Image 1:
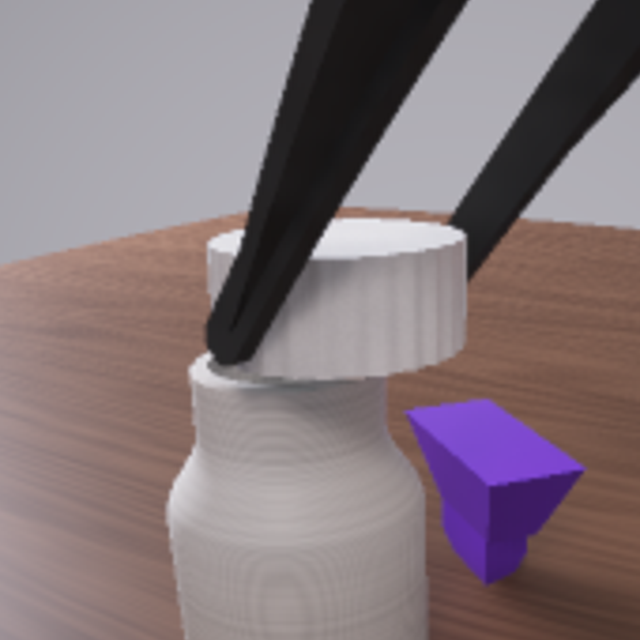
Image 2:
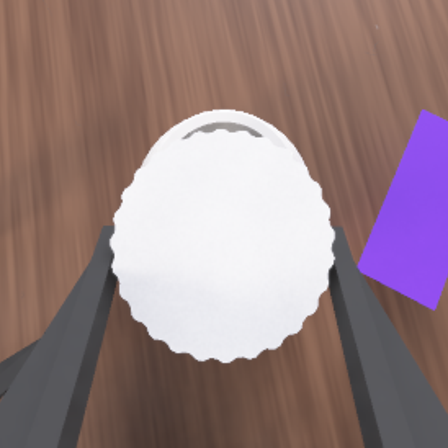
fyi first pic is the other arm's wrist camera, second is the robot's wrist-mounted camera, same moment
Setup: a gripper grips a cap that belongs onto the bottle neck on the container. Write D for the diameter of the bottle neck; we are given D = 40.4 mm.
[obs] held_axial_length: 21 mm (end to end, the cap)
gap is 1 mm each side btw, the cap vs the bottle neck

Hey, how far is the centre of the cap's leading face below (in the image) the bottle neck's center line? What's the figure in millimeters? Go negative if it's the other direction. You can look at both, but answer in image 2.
16.3
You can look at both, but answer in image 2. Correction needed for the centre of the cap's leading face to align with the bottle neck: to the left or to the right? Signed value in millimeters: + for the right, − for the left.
0.0
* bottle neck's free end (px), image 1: (287, 359)
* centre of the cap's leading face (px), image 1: (339, 342)
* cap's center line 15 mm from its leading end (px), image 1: (337, 265)
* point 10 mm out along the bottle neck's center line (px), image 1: (284, 312)
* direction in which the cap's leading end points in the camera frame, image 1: [0.00, 0.94, 0.33]
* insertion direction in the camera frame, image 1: [0.00, 0.94, 0.33]
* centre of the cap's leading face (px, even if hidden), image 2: (223, 244)
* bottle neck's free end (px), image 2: (223, 182)
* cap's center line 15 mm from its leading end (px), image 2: (223, 240)
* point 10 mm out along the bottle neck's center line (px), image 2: (223, 175)
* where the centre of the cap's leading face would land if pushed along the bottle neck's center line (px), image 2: (223, 246)
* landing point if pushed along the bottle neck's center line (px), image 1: (340, 374)
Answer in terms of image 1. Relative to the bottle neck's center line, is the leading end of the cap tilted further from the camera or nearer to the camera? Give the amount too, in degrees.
0°
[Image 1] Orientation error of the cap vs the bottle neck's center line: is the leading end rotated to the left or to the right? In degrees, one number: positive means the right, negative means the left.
0
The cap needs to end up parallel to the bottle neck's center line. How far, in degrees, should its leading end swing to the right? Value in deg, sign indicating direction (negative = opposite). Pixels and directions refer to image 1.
0
